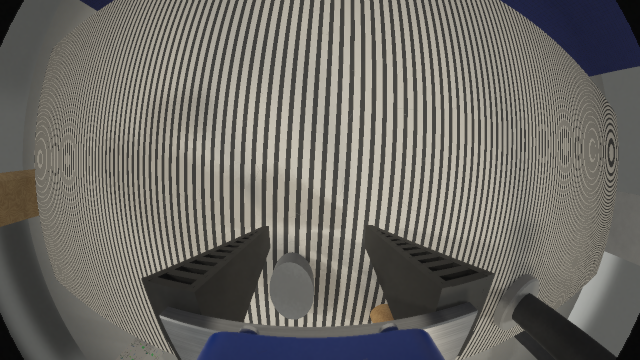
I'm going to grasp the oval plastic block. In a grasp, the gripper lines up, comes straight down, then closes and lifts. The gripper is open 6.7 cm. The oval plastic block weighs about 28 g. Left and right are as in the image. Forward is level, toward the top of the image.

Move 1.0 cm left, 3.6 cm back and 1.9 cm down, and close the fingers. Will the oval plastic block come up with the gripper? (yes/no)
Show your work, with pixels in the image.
Open fingertips: (265, 267) and (345, 267)
Their height above the table: 0.7 cm
Way in: clear.
The fingers overlap it by 1.2 cm from their tips.
Width at the pads: 3.3 cm
Once gripped, the pads press on it about 15° from head-on.
Weight: about 28 g
Center of mass: (292, 287), 1.8 cm horizontally from the middle of where it's gripped
The pads can hold that.
Answer: yes
